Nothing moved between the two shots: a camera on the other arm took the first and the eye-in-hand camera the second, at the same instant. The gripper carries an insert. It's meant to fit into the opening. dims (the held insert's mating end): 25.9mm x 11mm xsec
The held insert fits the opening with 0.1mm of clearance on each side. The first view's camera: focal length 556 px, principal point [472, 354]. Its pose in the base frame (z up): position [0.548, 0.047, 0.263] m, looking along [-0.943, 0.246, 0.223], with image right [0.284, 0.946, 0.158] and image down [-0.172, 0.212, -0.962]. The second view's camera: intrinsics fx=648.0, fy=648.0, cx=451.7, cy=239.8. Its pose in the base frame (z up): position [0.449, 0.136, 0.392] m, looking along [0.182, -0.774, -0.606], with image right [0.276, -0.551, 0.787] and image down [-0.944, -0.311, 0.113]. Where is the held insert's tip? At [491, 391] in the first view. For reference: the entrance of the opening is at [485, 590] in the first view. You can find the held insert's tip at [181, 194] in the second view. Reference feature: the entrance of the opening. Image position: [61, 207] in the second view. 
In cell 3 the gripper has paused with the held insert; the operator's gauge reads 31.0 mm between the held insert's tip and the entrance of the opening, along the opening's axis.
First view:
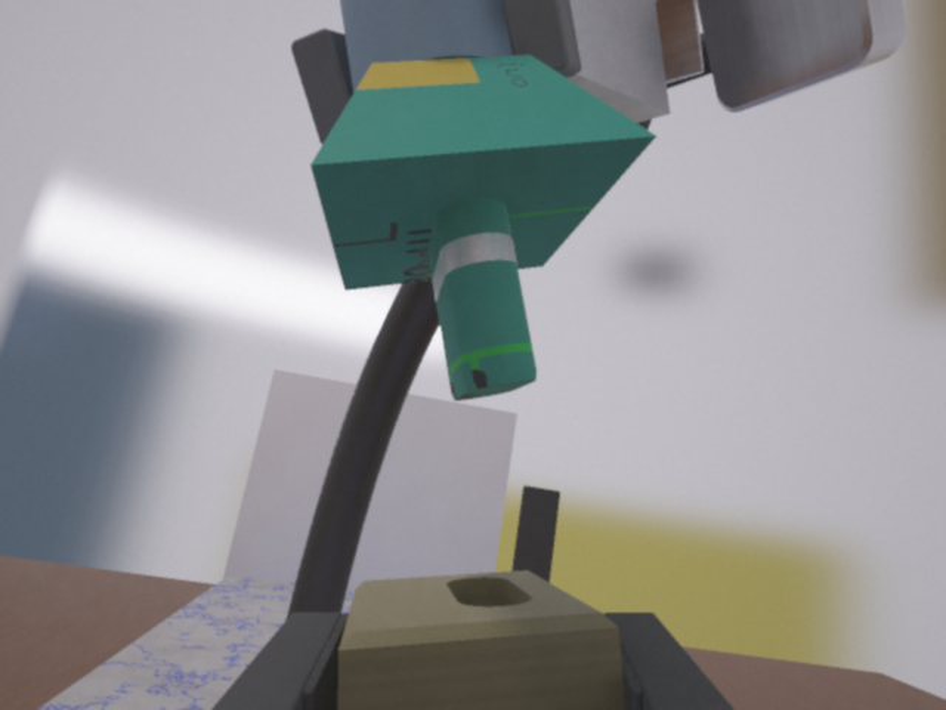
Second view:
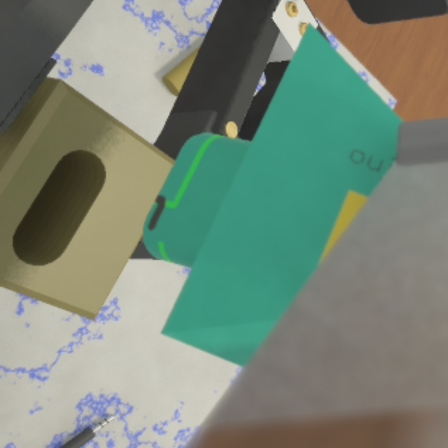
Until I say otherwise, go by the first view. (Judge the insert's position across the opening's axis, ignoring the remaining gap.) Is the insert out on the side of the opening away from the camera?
No
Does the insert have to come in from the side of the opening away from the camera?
No
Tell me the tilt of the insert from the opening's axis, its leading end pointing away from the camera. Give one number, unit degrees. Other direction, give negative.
6
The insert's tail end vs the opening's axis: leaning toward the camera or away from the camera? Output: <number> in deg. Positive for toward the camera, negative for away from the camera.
6
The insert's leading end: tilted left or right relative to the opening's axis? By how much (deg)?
7° right
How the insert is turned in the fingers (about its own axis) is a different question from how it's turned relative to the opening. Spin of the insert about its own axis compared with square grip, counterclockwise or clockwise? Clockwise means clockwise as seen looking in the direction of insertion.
counterclockwise
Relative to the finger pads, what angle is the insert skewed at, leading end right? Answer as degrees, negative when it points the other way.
5
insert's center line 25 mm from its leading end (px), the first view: [465, 241]
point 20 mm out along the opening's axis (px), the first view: [480, 464]
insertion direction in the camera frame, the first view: [0.04, 0.97, -0.23]
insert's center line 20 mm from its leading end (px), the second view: [270, 215]
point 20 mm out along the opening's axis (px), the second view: [121, 227]
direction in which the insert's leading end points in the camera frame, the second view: [-0.93, -0.21, 0.31]
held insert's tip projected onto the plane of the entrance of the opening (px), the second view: [83, 166]
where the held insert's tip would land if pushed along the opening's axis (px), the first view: [501, 601]
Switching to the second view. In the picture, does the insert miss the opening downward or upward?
It misses upward in the picture.
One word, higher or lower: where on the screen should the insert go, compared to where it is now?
lower
